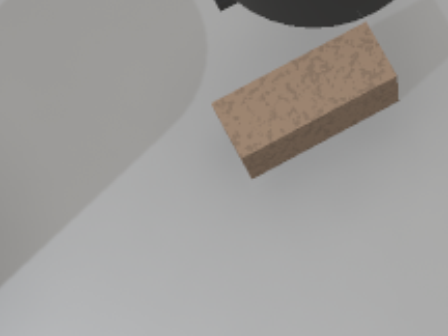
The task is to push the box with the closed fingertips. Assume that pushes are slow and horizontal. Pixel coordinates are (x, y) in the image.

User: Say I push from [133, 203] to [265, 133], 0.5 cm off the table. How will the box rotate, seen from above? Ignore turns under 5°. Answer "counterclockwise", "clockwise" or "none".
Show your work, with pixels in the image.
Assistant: In the image, it goes mostly right.
The center of mass is at [307, 102]. Projected to the push's height, it's at [309, 110].
The push's line passes through the center of mass.
Pushing right, through the center of mass, slides it with almost no turn.
Answer: none
